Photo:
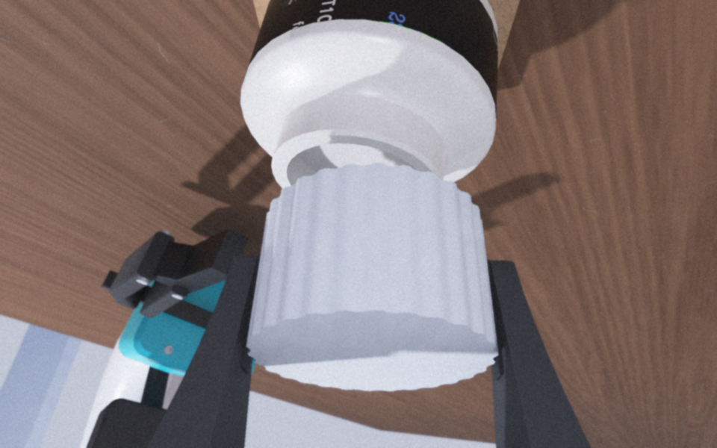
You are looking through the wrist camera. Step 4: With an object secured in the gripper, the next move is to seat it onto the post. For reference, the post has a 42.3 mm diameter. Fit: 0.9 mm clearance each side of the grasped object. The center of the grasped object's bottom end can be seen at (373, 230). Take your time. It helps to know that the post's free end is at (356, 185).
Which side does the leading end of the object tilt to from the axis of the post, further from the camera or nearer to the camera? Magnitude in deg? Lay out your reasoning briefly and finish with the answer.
Leading end at (373, 230)
20 mm back along its center line: (371, 313)
If it were straight, that would be at (360, 316)
The difference has a component of 3.3 px nearer to the camera
At about 1.34 px/mm, that's 3.3 / 1.34 = 2.5 mm
Its rear end leans asin(2.5 / 20) = 7° that way, so its leading end points further from the camera
Final answer: Further, 7°

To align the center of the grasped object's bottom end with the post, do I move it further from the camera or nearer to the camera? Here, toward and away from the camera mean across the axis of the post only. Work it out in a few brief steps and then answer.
Leading end at (373, 230), post at (356, 185)
Gap along the axis ≈ 13.3 mm
Pushed straight on, it lands at (380, 181)
Its miss has a component of 8.3 px nearer to the camera
Scale that way ≈ 2.11 px/mm
Offset = 8.3 / 2.11 = 3.9 mm
Final answer: Further

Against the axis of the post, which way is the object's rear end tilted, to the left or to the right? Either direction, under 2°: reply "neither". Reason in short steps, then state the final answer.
Leading end at (373, 230)
20 mm back along its center line: (371, 313)
If it were straight, that would be at (360, 316)
The difference has a component of 10.2 px to the right
At about 4.82 px/mm, that's 10.2 / 4.82 = 2.1 mm
Its rear end leans asin(2.1 / 20) = 6° that way, so its leading end points to the left
Final answer: Right
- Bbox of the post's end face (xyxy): [274, 135, 439, 223]
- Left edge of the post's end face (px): (274, 172)
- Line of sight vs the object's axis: 58°
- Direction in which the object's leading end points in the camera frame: [0.03, -0.84, 0.54]
